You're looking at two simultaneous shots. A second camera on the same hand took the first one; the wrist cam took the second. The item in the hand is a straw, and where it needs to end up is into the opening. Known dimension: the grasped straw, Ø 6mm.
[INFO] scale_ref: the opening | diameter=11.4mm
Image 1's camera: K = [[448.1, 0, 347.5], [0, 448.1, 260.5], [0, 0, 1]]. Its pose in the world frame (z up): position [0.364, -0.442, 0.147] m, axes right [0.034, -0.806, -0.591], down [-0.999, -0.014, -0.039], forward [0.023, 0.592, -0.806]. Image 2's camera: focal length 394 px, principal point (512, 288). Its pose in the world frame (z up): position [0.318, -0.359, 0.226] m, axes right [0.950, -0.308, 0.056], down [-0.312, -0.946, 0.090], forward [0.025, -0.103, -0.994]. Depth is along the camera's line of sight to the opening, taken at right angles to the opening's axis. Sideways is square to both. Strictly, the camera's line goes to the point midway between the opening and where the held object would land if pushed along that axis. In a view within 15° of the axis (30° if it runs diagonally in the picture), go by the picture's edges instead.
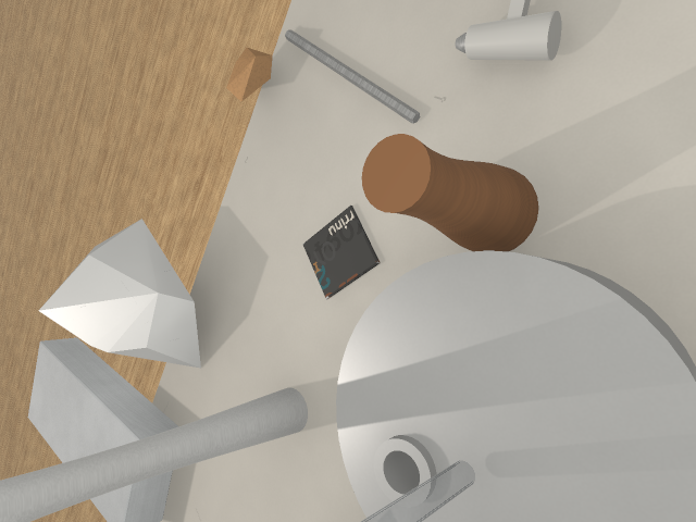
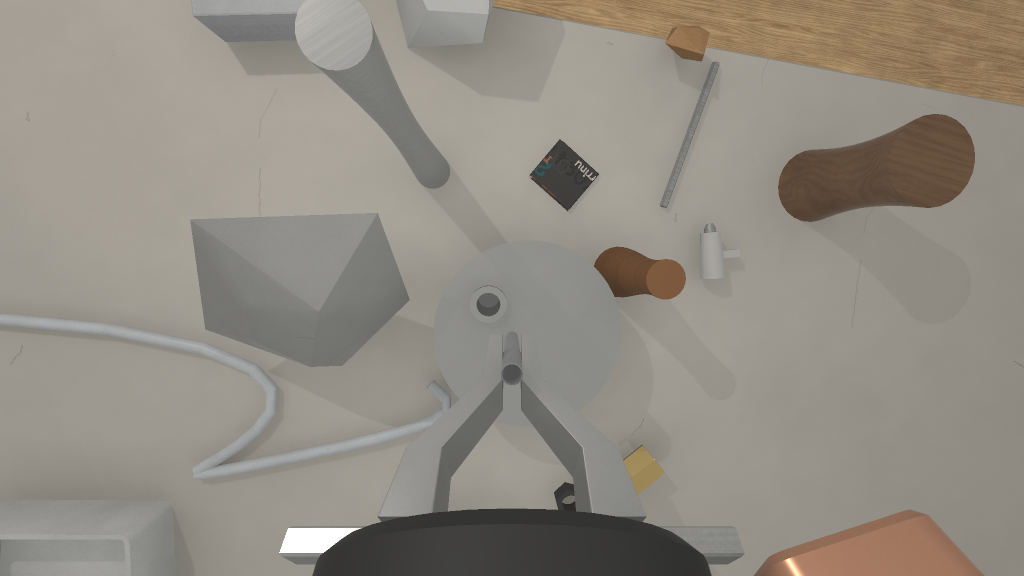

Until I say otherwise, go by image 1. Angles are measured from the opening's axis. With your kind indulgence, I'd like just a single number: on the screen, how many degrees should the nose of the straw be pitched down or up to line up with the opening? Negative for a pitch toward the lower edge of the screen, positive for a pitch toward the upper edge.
+4°

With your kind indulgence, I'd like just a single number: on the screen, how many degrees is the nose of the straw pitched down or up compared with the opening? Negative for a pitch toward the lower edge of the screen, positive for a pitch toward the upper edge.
-4°

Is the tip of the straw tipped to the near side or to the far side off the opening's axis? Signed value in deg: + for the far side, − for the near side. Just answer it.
-5

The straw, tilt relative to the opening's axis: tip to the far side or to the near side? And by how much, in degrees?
Near side, 5°

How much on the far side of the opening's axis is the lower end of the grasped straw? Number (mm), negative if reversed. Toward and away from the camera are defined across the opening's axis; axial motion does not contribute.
-17.1
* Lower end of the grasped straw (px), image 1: (464, 473)
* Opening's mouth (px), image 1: (401, 472)
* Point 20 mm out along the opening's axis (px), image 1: (359, 501)
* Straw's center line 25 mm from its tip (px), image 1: (404, 513)
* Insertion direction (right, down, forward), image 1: [0.59, 0.04, 0.81]
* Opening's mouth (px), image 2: (488, 304)
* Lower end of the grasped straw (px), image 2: (511, 337)
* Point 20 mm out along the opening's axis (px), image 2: (488, 310)
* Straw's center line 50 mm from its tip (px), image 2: (511, 354)
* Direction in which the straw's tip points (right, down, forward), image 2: [0.00, 0.01, 1.00]
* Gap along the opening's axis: 1.9 mm
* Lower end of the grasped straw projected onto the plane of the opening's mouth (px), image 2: (511, 336)
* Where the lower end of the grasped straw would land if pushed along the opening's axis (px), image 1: (467, 470)
